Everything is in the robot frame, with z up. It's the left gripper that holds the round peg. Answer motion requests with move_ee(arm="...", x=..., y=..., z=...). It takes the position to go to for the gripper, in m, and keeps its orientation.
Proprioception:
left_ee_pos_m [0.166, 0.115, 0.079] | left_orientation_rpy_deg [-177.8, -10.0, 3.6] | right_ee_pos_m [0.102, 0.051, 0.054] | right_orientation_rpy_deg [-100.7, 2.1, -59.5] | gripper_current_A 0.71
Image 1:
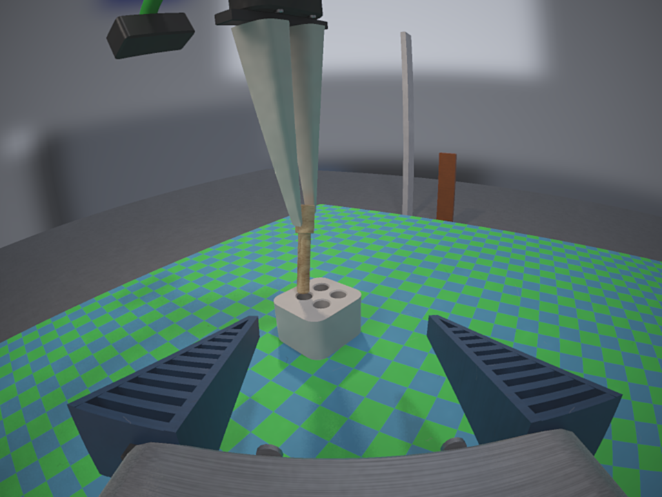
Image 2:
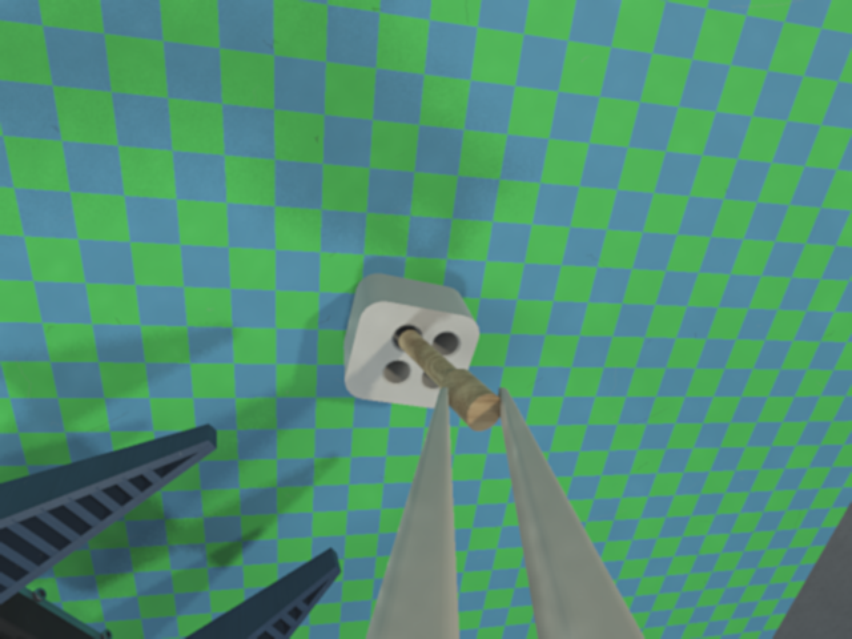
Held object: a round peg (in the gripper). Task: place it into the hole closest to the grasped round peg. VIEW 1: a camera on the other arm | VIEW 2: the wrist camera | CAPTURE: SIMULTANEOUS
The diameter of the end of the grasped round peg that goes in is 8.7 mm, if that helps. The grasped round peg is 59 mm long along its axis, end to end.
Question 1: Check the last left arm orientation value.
[-177.8, -10.0, 3.6]
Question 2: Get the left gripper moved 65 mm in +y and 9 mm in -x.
move_ee(arm="left", x=0.157, y=0.180, z=0.079)
